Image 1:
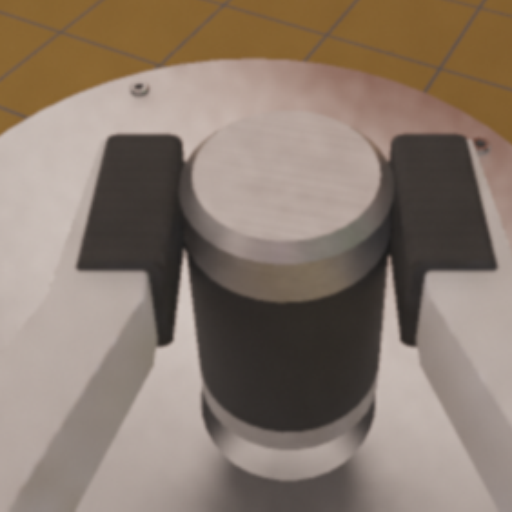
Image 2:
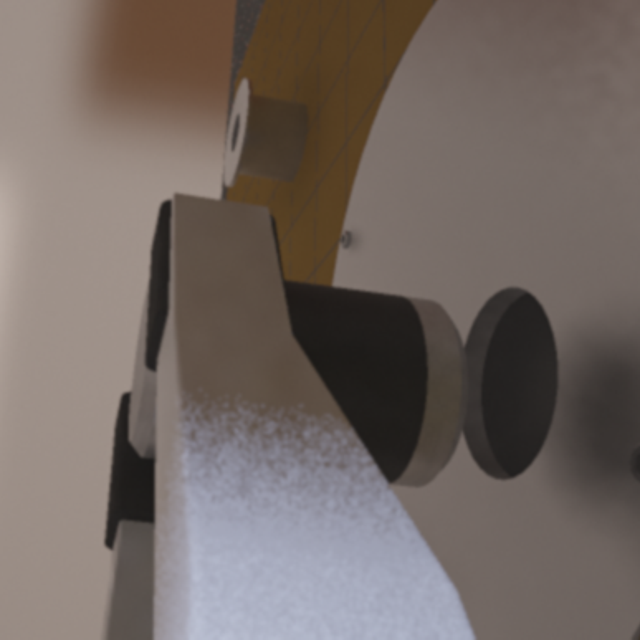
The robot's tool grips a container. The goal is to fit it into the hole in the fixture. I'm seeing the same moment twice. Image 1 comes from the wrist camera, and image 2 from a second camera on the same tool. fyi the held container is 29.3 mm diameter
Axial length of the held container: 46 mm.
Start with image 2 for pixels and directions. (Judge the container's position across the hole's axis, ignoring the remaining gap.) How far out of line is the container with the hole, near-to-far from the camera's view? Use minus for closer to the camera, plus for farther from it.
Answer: -3.8 mm

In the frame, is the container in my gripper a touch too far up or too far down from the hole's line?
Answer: down
